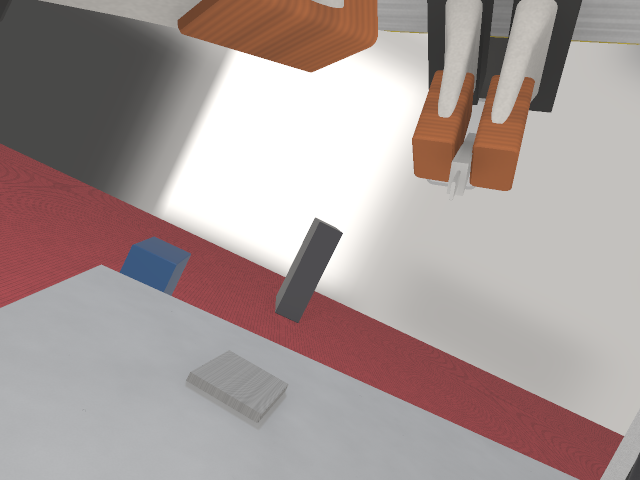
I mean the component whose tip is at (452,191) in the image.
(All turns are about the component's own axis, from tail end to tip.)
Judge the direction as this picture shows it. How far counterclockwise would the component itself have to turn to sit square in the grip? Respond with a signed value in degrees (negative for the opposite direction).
0
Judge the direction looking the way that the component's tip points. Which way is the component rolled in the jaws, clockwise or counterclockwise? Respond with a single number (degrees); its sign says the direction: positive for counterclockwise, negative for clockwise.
0
